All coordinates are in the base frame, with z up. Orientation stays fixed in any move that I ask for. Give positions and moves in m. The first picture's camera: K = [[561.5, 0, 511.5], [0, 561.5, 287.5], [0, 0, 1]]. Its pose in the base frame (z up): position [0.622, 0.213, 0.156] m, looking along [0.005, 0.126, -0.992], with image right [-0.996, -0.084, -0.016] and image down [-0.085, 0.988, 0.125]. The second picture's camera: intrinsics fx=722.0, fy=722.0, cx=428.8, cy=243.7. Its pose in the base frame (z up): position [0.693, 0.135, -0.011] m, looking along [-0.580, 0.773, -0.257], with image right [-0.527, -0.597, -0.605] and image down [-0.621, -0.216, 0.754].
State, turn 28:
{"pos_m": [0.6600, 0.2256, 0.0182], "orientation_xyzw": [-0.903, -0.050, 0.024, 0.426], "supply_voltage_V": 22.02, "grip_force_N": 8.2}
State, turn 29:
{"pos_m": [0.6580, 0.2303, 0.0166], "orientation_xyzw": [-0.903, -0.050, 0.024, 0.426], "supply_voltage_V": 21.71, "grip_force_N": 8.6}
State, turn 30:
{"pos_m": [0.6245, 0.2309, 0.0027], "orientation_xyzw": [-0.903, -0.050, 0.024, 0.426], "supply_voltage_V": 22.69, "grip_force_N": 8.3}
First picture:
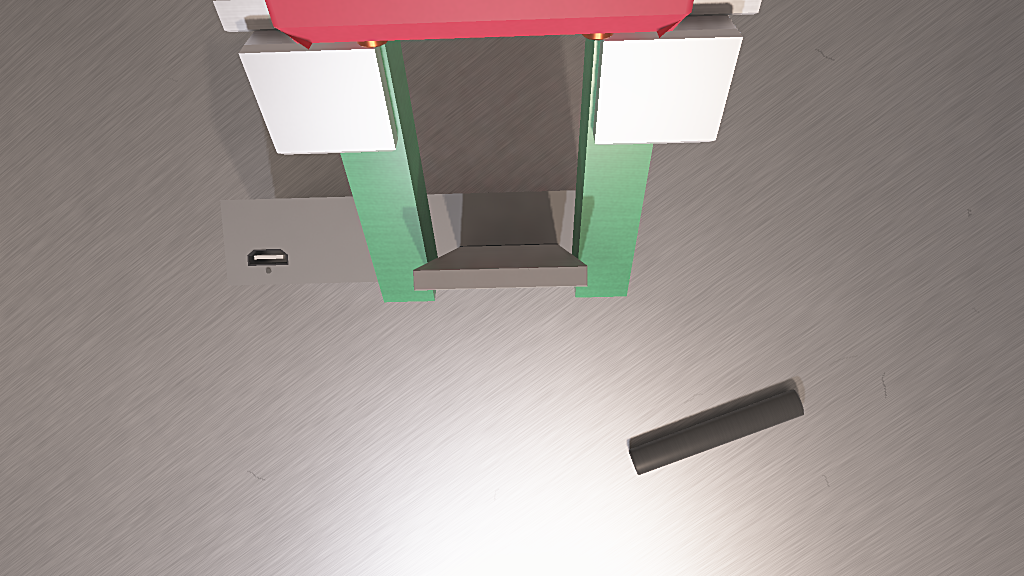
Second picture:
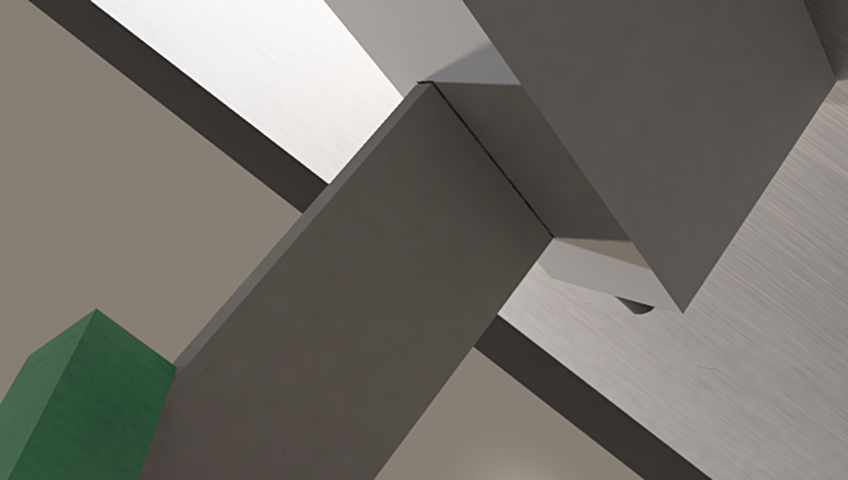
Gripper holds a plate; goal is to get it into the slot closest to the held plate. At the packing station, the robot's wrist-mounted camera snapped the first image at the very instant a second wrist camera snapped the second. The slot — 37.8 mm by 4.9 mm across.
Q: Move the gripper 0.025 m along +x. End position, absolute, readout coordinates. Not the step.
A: [0.6495, 0.2309, 0.0027]
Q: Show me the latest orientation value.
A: [-0.903, -0.050, 0.024, 0.426]
